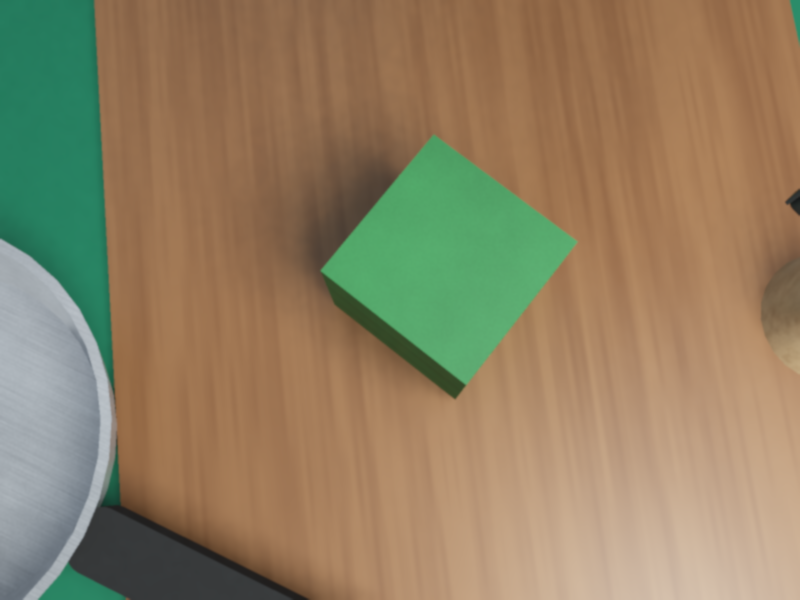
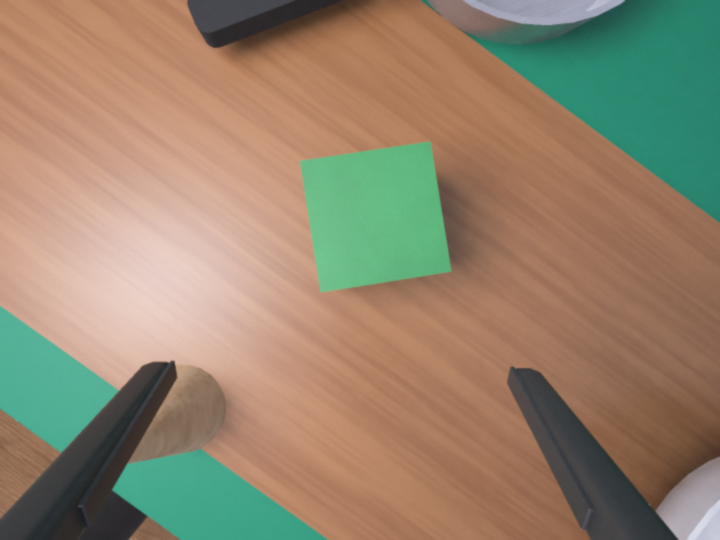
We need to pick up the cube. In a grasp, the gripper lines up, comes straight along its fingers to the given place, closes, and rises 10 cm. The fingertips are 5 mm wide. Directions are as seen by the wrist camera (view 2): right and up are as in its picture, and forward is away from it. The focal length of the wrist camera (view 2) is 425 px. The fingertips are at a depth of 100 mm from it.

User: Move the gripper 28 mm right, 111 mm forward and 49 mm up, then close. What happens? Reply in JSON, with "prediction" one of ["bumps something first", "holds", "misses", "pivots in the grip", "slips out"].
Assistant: {"prediction": "bumps something first"}

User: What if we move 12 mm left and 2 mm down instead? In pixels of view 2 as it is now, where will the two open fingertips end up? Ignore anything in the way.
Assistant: (123, 378) and (456, 383)
